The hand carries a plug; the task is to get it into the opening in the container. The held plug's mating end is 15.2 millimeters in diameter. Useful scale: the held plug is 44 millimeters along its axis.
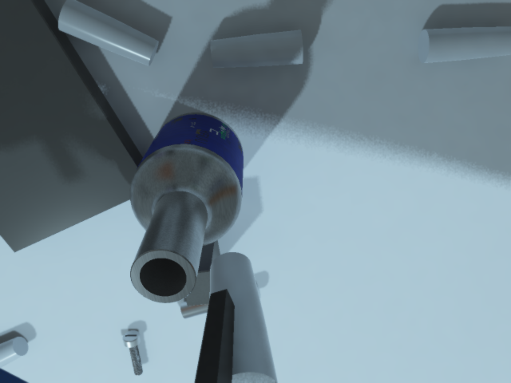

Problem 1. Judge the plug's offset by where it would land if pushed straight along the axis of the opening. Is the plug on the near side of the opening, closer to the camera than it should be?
Yes
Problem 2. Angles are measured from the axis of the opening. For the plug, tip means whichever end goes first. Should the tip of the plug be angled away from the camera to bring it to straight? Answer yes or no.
yes
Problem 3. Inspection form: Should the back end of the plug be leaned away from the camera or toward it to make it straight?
The back end should be leaned 5° toward the camera.
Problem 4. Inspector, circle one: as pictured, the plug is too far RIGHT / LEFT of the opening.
Right
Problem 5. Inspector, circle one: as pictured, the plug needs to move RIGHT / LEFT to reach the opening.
Left
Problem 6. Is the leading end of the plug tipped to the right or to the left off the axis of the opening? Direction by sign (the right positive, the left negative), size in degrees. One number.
-8
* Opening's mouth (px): (163, 277)
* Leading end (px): (231, 268)
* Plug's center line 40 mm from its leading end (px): (243, 378)
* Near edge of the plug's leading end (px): (235, 252)
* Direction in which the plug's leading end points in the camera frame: [-0.12, -0.52, 0.84]
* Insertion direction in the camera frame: [-0.01, -0.43, 0.90]
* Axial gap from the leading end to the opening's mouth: 9.0 mm
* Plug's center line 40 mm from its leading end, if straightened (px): (224, 366)
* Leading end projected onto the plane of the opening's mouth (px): (232, 252)
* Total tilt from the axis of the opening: 9°
